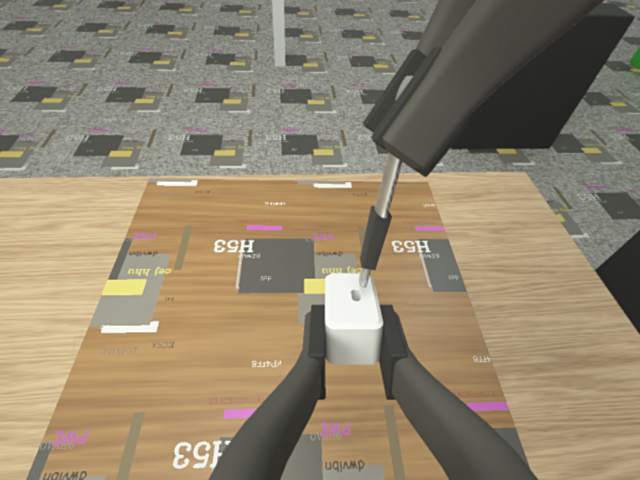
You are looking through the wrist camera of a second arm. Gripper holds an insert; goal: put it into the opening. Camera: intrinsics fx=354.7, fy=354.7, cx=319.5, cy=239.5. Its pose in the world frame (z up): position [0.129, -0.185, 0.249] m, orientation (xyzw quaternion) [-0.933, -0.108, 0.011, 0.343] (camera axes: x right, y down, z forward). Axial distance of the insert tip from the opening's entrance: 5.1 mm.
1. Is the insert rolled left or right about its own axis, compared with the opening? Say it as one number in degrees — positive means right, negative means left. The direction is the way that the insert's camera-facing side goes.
0.0

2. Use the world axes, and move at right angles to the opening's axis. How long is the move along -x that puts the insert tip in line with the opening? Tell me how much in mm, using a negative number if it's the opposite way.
1.9

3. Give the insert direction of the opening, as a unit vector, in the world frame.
[0.14, -0.36, -0.92]

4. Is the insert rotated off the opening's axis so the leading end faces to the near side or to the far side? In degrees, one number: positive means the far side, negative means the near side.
-5.3

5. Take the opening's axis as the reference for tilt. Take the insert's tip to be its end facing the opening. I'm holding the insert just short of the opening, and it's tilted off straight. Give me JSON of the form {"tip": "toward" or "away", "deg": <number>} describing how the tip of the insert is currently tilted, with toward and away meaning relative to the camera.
{"tip": "toward", "deg": 5.3}

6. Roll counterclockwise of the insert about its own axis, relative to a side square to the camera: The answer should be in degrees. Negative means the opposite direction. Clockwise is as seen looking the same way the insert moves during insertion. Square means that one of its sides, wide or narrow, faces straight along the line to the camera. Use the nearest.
13.2

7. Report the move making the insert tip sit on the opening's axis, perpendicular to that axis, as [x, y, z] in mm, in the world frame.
[-1.9, 0.2, -0.3]

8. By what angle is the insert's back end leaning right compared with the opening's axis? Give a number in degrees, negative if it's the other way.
10.0

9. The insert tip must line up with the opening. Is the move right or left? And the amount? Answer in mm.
left, 1.9 mm

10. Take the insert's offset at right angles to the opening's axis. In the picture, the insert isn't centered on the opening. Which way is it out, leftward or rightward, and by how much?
Rightward, 1.9 mm
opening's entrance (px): [356, 294]
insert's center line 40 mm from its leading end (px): [393, 162]
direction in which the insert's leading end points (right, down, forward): [-0.18, 0.90, 0.39]
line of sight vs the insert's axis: 61.8°
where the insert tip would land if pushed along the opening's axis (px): [361, 295]
